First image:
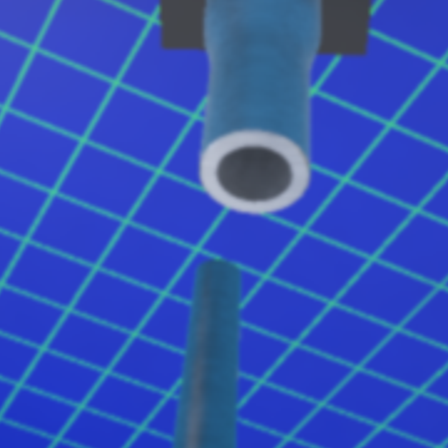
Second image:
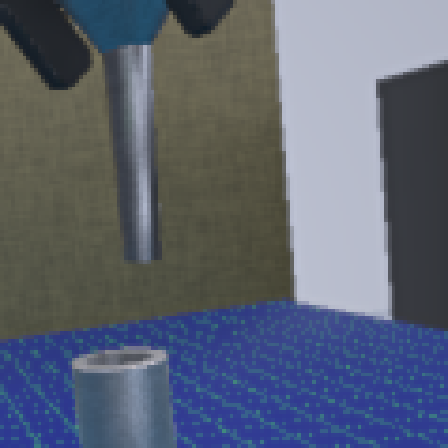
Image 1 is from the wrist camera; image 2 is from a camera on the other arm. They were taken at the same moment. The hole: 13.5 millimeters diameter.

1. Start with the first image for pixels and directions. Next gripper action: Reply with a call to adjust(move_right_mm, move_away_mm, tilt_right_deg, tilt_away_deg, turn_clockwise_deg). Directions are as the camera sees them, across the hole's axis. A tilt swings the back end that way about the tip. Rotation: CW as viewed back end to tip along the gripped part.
adjust(4.9, -4.6, 0, -2, 0)
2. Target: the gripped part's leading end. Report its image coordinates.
[218, 274]
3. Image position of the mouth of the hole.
[254, 174]
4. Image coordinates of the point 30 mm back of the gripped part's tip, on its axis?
[205, 436]
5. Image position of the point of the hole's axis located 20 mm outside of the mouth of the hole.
[249, 259]
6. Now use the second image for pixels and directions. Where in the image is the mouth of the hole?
[118, 358]
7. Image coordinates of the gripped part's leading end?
[142, 260]
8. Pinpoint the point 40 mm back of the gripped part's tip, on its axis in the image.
[126, 54]
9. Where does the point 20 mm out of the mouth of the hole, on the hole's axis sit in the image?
[108, 261]
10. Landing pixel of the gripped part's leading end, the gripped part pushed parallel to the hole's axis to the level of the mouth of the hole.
[152, 355]
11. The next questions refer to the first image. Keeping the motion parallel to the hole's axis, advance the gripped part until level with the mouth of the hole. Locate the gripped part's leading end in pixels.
[225, 191]
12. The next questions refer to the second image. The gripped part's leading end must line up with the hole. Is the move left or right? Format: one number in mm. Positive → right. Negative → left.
-6.7
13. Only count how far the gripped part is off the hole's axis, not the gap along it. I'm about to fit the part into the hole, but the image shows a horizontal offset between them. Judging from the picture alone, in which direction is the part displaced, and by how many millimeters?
Right, 6.7 mm.
